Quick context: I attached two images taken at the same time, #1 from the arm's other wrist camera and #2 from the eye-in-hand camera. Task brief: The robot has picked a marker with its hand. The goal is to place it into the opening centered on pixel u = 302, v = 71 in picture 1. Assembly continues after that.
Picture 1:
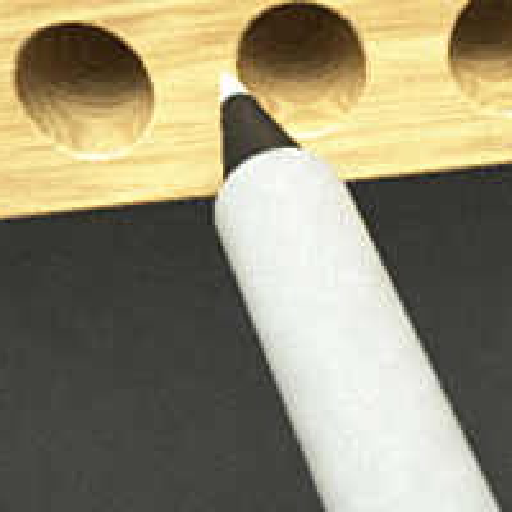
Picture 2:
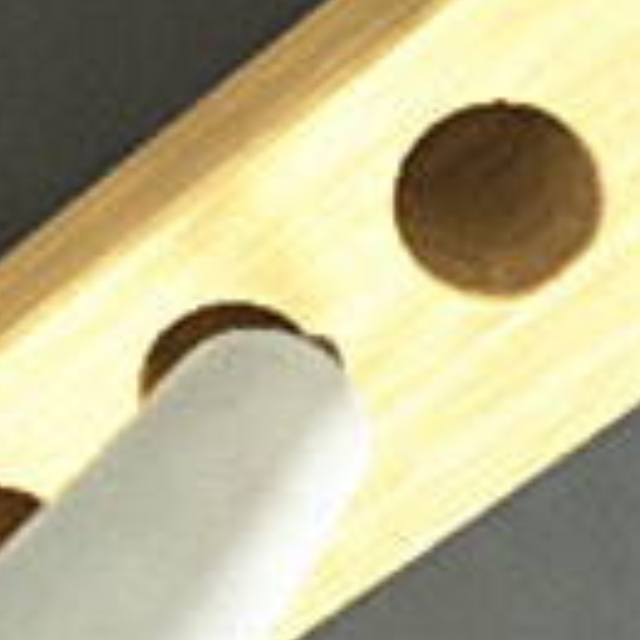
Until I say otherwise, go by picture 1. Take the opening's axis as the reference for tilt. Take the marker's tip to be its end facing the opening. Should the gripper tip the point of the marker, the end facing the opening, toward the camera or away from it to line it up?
Away from it
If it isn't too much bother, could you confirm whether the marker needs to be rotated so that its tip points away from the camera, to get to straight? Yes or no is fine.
Yes
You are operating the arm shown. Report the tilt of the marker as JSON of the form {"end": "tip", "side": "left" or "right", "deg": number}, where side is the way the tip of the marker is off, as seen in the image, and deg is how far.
{"end": "tip", "side": "left", "deg": 12}
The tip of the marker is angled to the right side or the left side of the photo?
It is angled to the left side.
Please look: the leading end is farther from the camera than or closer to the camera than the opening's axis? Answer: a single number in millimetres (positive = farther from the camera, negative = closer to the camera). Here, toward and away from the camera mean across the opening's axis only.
0
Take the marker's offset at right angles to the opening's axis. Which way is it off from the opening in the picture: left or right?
Left
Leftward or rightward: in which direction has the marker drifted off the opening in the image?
Leftward
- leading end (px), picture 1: (225, 78)
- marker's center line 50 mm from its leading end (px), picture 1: (330, 321)
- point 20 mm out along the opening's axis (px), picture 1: (313, 141)
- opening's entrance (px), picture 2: (232, 393)
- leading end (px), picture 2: (330, 340)
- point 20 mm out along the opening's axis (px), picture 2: (236, 460)
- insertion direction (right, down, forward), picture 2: [0.17, -0.26, 0.95]
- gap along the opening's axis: 2 mm
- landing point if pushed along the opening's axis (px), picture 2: (328, 335)
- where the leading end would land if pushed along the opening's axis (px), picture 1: (225, 72)
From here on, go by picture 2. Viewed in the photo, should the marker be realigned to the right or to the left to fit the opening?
Left
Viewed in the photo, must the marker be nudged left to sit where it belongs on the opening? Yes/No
Yes
